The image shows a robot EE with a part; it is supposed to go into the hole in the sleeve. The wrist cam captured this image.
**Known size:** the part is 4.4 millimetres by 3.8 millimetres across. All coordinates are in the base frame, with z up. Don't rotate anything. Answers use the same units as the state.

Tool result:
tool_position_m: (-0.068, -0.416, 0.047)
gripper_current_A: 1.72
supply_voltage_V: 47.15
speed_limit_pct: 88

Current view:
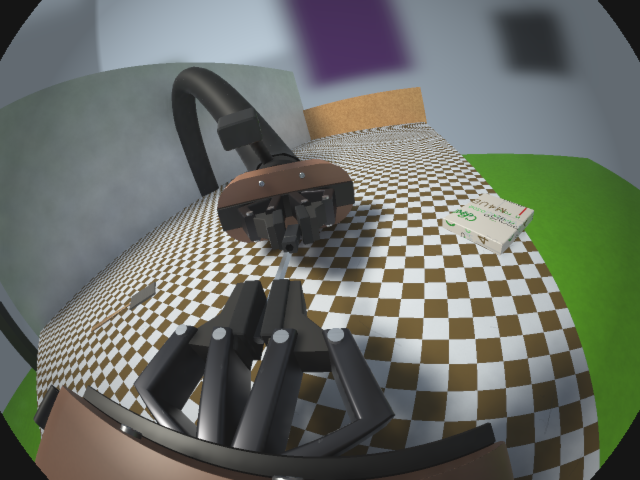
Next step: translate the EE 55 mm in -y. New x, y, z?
(-0.068, -0.471, 0.047)

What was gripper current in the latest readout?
1.72 A
